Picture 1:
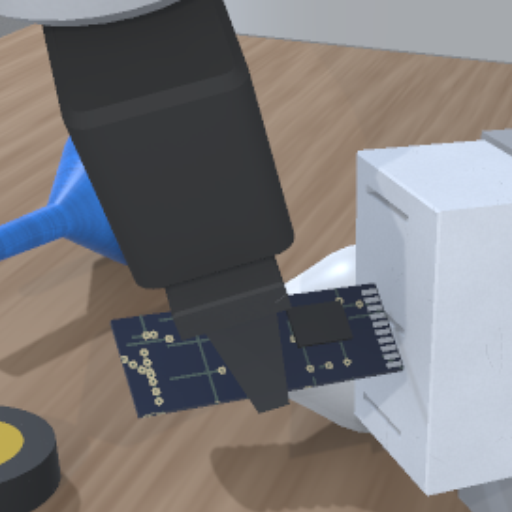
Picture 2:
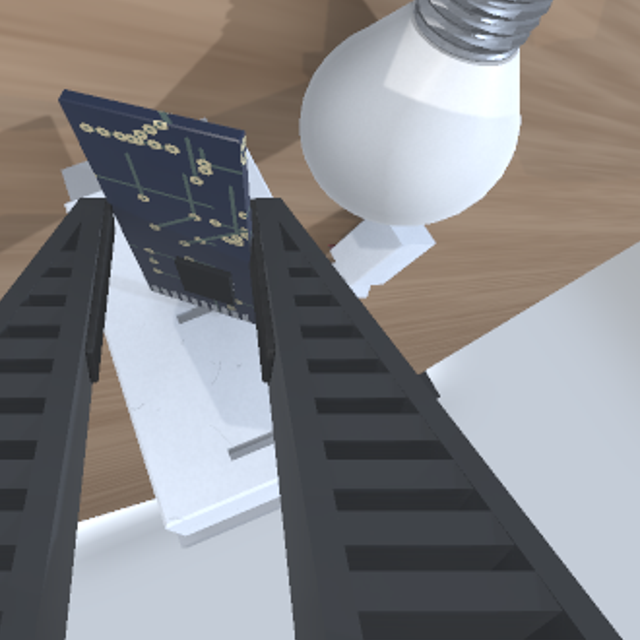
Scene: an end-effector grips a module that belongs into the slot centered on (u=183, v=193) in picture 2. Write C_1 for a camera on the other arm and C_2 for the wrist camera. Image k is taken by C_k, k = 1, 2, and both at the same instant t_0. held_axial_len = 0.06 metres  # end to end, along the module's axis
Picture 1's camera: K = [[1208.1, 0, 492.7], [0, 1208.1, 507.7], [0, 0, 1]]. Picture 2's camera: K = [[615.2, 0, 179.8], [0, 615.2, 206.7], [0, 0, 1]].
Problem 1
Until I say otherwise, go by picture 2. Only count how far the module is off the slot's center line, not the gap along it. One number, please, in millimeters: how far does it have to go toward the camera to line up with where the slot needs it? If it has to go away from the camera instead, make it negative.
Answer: -25.8 mm
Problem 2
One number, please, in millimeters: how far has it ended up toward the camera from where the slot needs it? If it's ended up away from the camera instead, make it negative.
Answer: +25.8 mm
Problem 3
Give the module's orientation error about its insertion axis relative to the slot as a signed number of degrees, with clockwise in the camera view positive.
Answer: 41°
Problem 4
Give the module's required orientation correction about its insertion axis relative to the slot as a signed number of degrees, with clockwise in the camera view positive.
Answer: -41°
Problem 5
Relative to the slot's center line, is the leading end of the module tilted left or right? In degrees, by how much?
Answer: Right, 2°
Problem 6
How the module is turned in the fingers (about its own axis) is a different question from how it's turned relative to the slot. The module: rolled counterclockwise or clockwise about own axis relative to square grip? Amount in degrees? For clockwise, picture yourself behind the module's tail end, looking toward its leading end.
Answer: Clockwise, 21°
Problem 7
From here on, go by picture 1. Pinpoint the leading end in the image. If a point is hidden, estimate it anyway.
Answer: [388, 326]
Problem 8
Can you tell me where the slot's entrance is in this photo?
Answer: [381, 414]
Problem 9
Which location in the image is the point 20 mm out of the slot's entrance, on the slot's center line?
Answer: [303, 429]
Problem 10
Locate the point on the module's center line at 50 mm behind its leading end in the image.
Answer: [170, 361]
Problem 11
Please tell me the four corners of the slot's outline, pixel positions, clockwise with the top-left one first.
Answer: [363, 391], [400, 431], [400, 439], [363, 398]
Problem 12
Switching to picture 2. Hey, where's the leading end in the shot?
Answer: [203, 303]
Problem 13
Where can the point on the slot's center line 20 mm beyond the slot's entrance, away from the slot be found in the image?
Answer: [172, 138]
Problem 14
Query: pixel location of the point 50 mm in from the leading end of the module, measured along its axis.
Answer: [161, 162]
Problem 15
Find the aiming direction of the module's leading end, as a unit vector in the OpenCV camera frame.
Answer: [0.14, 0.48, 0.87]
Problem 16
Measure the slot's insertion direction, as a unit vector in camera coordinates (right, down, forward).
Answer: [0.11, 0.50, 0.86]
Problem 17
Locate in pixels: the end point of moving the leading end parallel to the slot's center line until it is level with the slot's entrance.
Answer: [204, 305]
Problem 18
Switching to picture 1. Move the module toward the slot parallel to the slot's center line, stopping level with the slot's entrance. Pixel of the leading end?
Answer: [393, 326]
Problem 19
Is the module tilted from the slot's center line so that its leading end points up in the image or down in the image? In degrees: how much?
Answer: 0°
